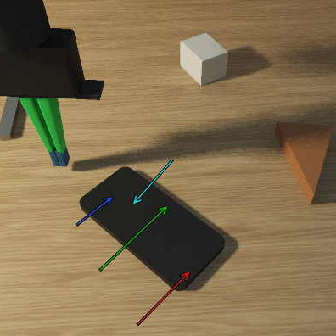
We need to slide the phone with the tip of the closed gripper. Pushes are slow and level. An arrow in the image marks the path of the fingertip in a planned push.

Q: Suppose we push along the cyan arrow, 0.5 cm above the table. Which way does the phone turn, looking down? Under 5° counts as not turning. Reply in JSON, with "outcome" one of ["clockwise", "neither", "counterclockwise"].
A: {"outcome": "counterclockwise"}
